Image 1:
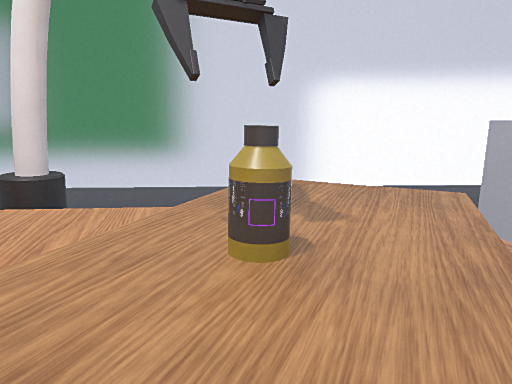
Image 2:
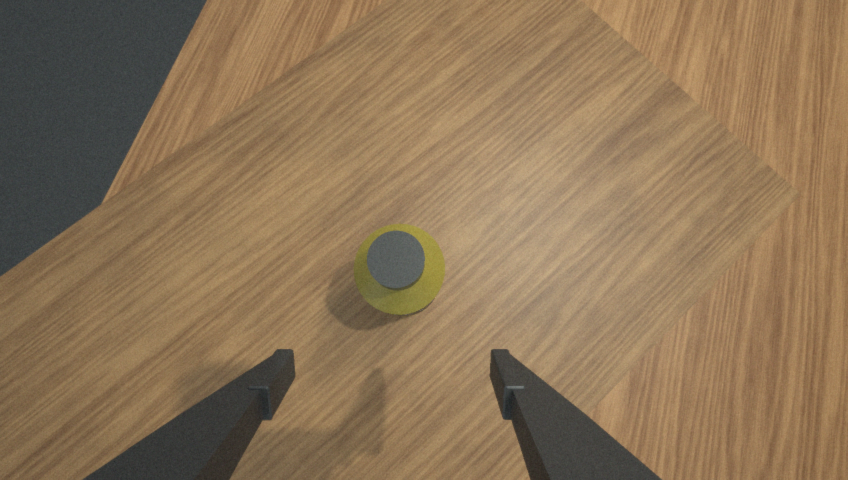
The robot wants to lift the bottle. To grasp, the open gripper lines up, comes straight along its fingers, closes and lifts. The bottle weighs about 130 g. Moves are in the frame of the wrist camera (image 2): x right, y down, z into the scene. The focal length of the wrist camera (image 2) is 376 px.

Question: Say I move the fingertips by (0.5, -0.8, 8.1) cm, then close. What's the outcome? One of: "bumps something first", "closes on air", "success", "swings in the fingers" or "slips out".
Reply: slips out

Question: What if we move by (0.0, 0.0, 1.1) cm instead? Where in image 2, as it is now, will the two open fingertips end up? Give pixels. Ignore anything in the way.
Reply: (305, 353) and (484, 353)

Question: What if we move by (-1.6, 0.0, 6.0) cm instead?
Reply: (303, 325) and (438, 325)
